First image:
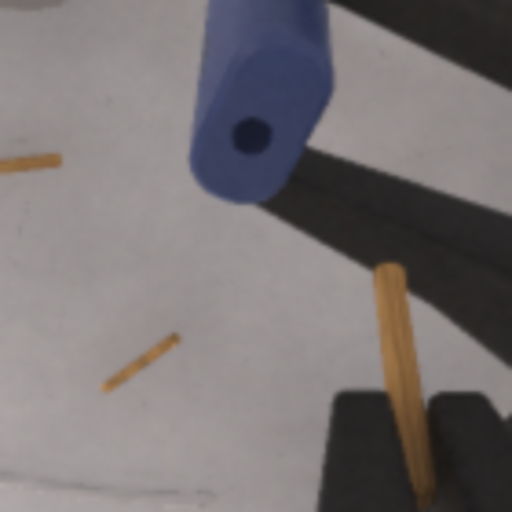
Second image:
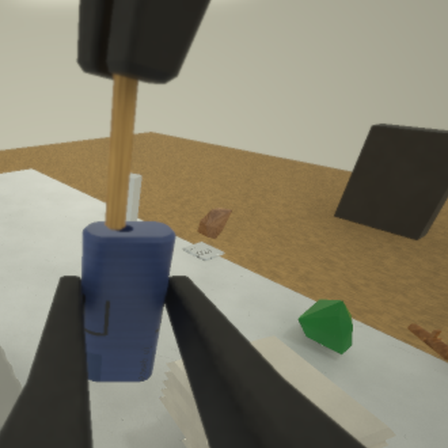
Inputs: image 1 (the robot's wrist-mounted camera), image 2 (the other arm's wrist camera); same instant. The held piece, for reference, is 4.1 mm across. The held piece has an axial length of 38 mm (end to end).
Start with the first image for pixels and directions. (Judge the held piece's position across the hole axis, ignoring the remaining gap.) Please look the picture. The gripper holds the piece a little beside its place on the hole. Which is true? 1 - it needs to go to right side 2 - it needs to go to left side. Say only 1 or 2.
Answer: 2
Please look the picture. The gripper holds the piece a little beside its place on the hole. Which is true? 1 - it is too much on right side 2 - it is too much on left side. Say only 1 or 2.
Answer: 1
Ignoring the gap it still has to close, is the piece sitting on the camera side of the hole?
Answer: No
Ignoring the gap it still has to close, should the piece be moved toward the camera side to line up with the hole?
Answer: Yes
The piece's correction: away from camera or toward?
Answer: Toward the camera.
